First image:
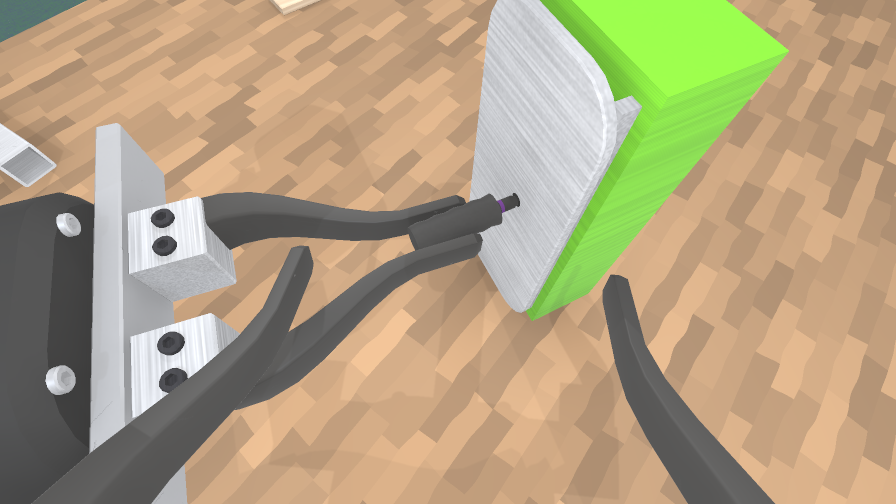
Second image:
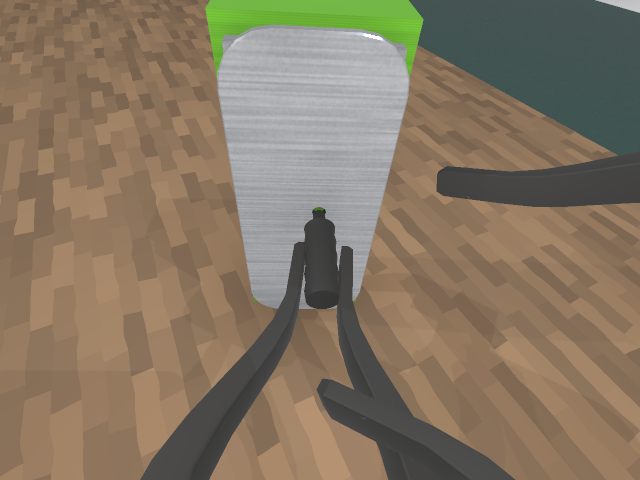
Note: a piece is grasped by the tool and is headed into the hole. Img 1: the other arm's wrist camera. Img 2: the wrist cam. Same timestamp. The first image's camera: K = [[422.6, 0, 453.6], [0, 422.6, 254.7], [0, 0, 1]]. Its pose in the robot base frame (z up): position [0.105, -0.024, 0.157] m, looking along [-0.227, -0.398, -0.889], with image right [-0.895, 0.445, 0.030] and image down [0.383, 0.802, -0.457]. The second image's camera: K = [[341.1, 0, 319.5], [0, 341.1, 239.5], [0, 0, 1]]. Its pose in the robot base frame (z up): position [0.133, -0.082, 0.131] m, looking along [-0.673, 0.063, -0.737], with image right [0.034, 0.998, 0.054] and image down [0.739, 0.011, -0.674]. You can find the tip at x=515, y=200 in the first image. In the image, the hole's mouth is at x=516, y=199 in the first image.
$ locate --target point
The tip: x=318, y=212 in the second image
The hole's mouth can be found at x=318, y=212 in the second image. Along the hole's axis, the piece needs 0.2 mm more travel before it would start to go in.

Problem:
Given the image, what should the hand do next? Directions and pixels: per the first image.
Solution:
It's lined up and straight, so slide it straight in.
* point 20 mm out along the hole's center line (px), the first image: x=451, y=226
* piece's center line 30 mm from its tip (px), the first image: x=416, y=241
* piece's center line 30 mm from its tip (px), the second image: x=322, y=297
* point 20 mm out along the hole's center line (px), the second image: x=321, y=264
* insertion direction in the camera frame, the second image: [-0.03, -0.74, 0.67]
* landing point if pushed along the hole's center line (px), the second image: x=318, y=212
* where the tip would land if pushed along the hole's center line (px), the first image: x=516, y=200
